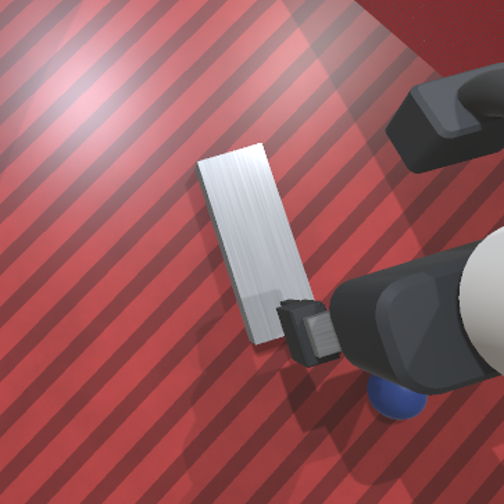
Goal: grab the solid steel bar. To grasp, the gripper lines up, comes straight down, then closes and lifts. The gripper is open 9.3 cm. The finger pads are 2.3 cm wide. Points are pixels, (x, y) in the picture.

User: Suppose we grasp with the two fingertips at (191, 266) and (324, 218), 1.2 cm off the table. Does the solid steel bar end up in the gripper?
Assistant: Yes
